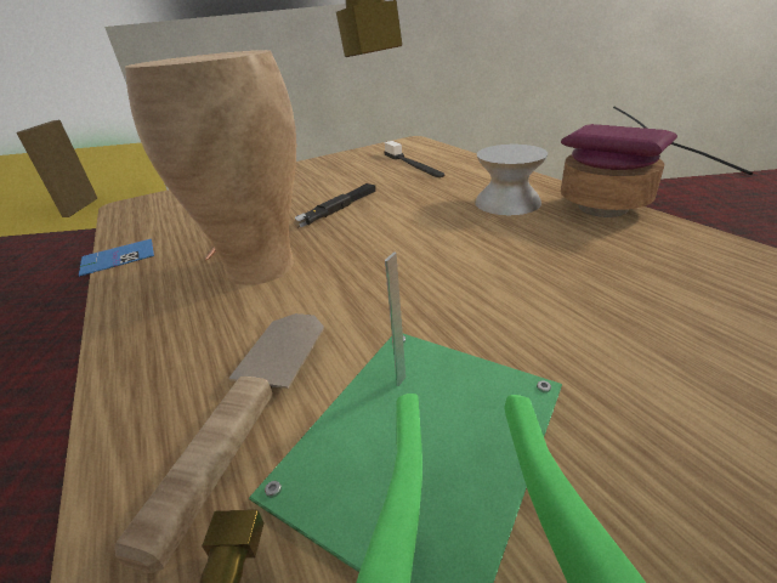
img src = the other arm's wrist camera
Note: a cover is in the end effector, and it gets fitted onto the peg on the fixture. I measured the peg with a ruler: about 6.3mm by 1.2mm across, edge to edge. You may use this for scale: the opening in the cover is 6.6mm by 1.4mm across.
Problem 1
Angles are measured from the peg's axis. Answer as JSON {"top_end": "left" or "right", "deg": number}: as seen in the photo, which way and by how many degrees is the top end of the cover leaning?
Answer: {"top_end": "left", "deg": 5}
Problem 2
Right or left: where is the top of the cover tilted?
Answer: left
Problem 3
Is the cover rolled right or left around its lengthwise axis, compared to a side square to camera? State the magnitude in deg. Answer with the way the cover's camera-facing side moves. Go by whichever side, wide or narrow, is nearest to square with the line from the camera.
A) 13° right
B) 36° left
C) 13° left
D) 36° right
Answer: D
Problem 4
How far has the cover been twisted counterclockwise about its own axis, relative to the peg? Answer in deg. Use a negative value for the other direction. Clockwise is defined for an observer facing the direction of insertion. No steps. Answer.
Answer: -21
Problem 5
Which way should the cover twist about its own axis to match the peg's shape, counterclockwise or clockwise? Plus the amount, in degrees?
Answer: Counterclockwise, 21°
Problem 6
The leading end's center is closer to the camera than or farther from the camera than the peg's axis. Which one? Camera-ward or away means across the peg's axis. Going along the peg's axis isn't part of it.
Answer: Closer
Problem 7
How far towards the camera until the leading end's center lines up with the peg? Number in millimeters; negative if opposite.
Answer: -4.6
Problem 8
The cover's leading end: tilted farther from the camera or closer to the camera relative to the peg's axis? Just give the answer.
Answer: Closer
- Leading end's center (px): [373, 51]
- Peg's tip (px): [390, 256]
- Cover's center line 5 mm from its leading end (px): [369, 27]
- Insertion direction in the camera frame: [0.08, 0.83, 0.55]
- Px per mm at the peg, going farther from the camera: 1.5
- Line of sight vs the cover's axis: 90°
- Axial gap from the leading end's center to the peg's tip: 57.8 mm
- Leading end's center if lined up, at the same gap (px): [372, 50]
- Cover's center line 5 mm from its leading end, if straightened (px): [371, 27]
